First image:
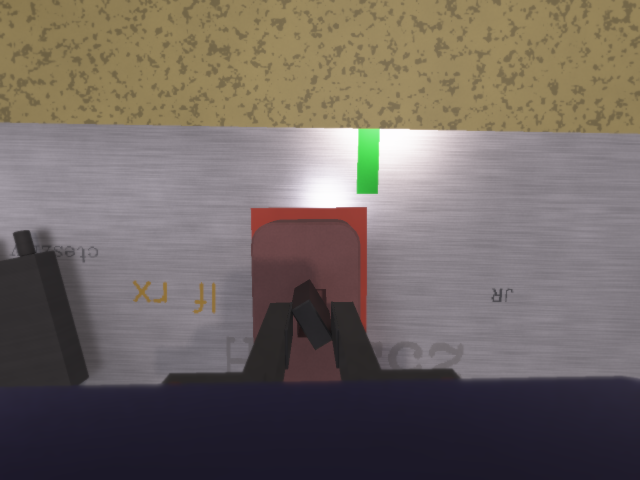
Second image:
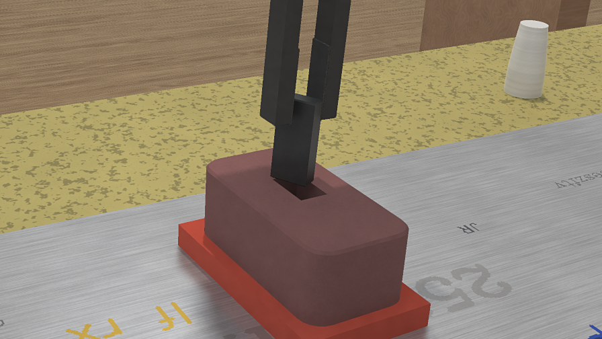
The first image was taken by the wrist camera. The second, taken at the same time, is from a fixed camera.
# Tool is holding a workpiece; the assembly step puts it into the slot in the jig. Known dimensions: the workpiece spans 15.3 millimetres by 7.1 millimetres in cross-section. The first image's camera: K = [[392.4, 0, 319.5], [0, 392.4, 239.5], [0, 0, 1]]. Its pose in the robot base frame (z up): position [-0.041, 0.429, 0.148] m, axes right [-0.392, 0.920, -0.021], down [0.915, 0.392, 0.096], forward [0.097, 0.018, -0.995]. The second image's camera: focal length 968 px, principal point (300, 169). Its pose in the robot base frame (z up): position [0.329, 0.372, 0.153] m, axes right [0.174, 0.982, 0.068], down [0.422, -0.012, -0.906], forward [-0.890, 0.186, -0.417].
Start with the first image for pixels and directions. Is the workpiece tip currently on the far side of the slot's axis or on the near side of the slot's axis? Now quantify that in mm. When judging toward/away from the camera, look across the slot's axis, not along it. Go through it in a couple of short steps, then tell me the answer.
The first image: tip at (312, 299), slot at (311, 313)
The second image: tip at (291, 179), slot at (299, 186)
Let g be the gap along the axis, d the offset away from the first image's camera, and s the offset to the right in the first image
s ≈ -0.7 mm
In the first image it looks -5.5 mm out along the axis: 0.28 g + 0.96 d + 0.01 s = -5.5
In the second image it looks 2.5 mm out along the axis: 0.9 g - 0.39 d + 0.19 s = 2.5
Solving: g = 0.4 mm, d = -5.8 mm
Final answer: 5.8 mm to the near side
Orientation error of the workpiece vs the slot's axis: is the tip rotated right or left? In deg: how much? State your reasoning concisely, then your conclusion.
Tip at (312, 299)
30 mm back along its center line: (312, 321)
If it were straight, that would be at (308, 321)
The difference has a component of 4.0 px right
At about 3.07 px/mm, that's 4.0 / 3.07 = 1.3 mm
Its back end leans asin(1.3 / 30) = 2° that way, so its tip points left
Final answer: 2 degrees left
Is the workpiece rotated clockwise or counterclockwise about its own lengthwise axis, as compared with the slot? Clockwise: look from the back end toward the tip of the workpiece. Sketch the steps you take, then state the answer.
Across its tip, its midline runs from (305, 303) to (318, 295)
Matched to the slot, that would run from (304, 299) to (319, 299)
So it's rolled about 31° counterclockwise
Final answer: counterclockwise
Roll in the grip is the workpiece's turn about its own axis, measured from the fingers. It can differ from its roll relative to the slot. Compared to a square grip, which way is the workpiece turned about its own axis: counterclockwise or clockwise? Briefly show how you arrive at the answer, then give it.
Across its tip, its midline runs from (305, 303) to (318, 295)
Square in the fingers, that would run from (304, 299) to (319, 299)
So it's rolled about 31° counterclockwise
Final answer: counterclockwise
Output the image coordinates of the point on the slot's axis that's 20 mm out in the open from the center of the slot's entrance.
(309, 329)
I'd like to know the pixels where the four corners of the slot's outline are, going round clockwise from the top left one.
(296, 288), (326, 288), (326, 337), (297, 337)
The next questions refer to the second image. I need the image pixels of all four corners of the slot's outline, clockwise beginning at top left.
(272, 179), (298, 173), (327, 194), (301, 200)
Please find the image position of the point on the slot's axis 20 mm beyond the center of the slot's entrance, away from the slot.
(303, 138)
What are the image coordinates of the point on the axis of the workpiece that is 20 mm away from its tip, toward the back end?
(297, 131)
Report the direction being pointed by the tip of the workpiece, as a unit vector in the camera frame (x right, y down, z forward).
[-0.10, 0.91, 0.39]
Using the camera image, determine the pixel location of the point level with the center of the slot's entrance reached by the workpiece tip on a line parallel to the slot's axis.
(291, 180)
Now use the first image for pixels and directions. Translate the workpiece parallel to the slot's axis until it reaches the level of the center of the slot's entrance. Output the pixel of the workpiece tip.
(312, 299)
